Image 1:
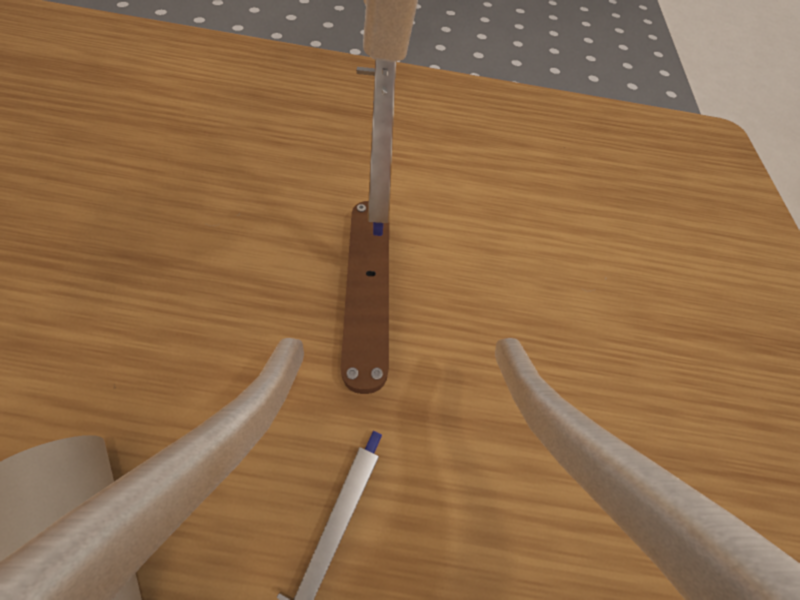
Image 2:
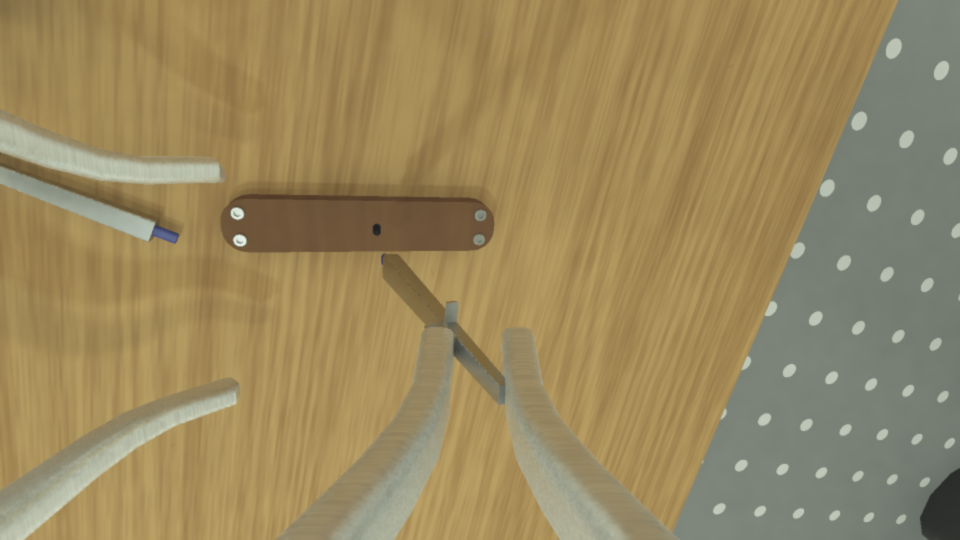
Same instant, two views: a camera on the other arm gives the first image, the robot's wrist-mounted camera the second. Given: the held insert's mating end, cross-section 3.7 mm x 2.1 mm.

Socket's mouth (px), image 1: (370, 273)
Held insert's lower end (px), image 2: (384, 259)
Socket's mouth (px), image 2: (376, 229)
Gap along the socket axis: 24.9 mm
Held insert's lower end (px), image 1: (377, 234)
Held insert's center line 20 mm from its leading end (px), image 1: (380, 183)
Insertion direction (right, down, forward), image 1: [-0.08, 0.47, 0.88]
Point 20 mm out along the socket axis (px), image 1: (371, 244)
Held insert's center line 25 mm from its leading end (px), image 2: (411, 289)
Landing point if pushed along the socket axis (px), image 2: (380, 236)

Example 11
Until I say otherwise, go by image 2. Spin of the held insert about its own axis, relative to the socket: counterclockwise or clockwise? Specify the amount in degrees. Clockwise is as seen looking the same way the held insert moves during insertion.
2 degrees clockwise
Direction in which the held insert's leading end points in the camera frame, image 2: [-0.44, -0.33, 0.84]

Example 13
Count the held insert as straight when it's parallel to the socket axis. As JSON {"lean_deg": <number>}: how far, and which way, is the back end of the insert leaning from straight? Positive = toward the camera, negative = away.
{"lean_deg": -2}

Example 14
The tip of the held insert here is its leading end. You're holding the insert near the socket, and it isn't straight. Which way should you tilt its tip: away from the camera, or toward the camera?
away
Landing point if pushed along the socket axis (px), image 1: (376, 271)
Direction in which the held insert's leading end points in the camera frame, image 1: [-0.09, 0.66, 0.75]

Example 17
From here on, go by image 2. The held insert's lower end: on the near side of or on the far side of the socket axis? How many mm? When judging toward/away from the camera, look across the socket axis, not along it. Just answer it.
2.5 mm to the far side
